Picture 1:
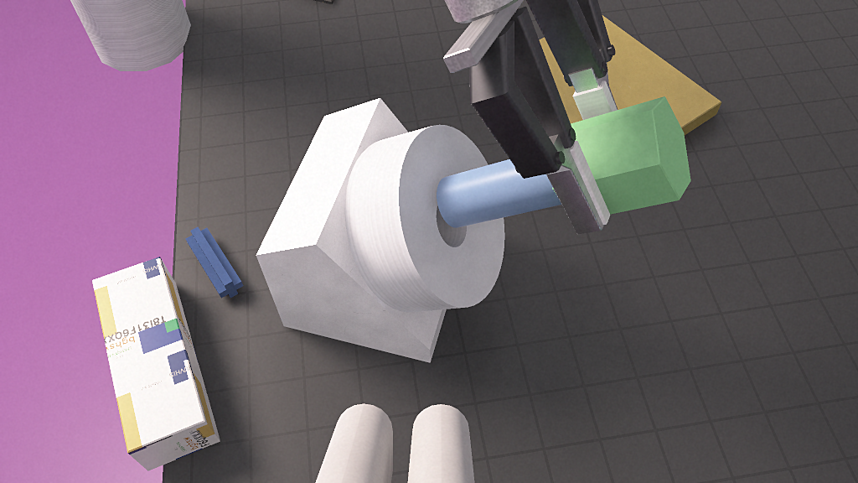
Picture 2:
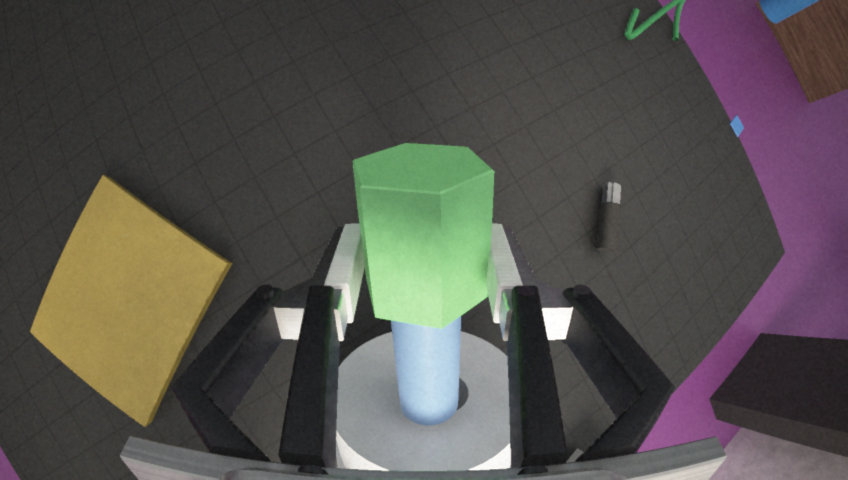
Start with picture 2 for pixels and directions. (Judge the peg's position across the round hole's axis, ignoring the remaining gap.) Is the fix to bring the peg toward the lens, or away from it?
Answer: Away from the lens, 7.4 mm.

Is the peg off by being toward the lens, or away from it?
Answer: Toward the lens, 7.4 mm.

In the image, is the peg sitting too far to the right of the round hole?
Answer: No

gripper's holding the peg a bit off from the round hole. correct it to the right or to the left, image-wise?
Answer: to the right

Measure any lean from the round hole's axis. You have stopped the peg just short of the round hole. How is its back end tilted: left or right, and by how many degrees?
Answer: Left, 1.7°

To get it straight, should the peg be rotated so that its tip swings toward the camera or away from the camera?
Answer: Toward the camera
